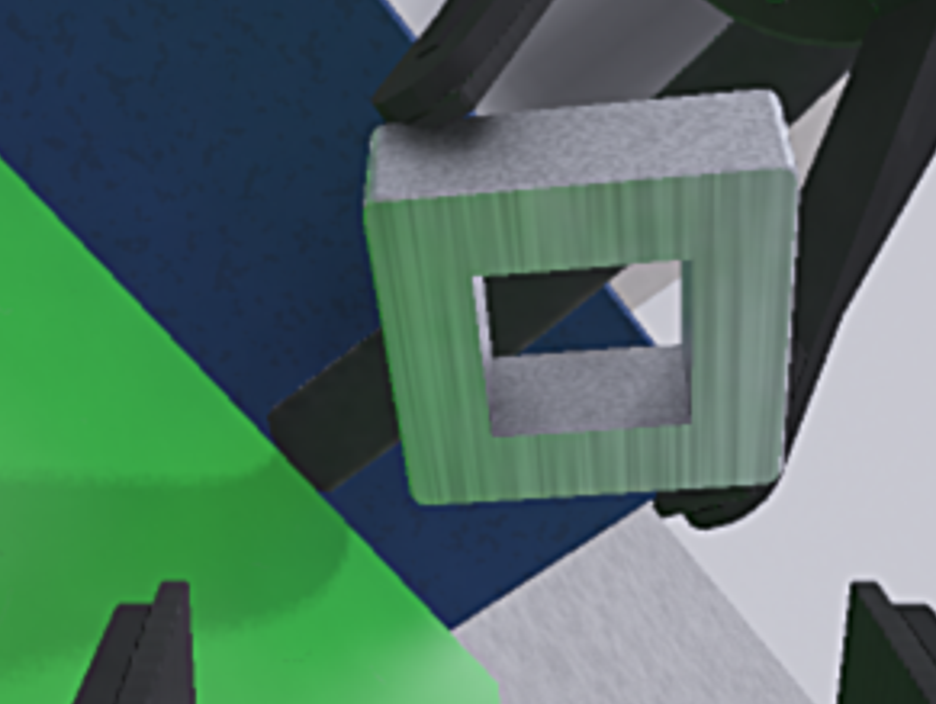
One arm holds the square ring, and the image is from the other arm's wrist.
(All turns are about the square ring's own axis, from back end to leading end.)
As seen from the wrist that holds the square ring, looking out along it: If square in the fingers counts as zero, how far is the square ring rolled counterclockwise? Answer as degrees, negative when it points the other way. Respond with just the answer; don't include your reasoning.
31
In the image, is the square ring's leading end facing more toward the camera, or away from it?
Toward
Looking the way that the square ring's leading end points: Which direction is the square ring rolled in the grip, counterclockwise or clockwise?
Counterclockwise
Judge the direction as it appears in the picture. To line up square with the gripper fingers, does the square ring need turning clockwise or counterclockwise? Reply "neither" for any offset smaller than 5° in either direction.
Counterclockwise
